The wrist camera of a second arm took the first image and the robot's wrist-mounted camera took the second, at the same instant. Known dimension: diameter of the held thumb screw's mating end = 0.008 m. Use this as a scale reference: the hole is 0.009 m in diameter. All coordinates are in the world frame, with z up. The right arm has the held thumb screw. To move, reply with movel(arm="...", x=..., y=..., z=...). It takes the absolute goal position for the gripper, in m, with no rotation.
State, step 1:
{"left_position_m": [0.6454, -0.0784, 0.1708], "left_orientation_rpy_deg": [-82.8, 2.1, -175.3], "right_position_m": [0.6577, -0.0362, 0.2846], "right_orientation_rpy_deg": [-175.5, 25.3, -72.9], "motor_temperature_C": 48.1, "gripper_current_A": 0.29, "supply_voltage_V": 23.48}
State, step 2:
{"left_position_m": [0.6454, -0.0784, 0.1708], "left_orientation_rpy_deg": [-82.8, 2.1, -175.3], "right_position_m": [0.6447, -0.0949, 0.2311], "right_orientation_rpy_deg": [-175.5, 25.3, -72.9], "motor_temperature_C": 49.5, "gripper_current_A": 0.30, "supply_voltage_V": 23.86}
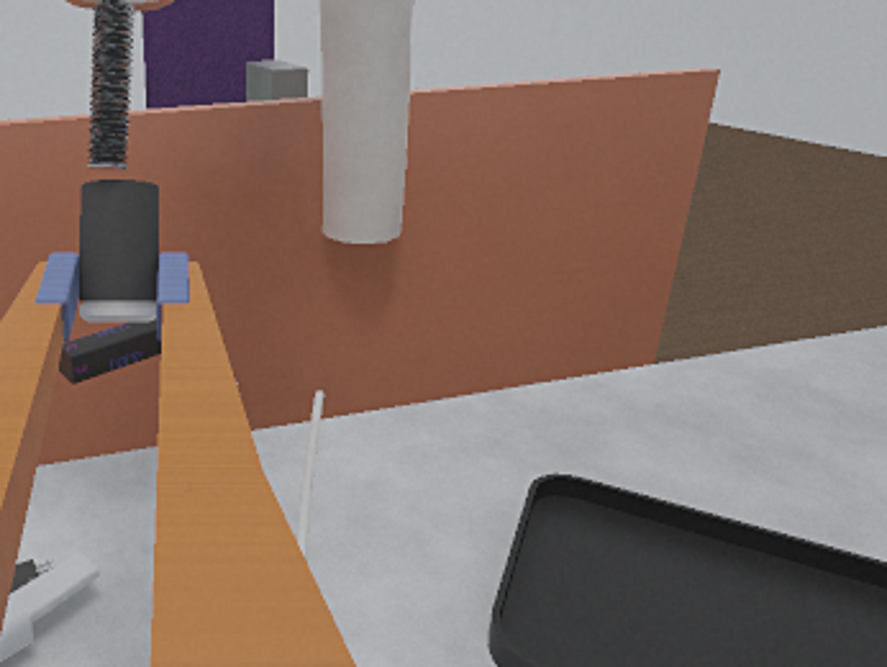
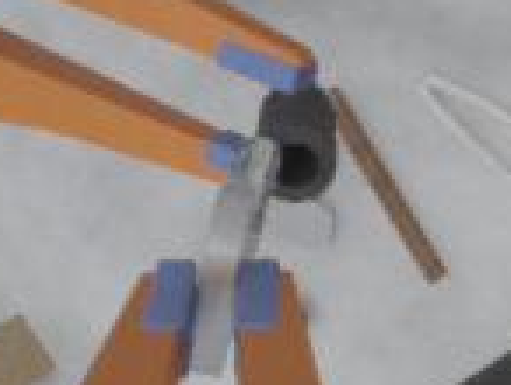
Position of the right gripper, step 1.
[0.6577, -0.0362, 0.2846]

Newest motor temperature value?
49.5 C
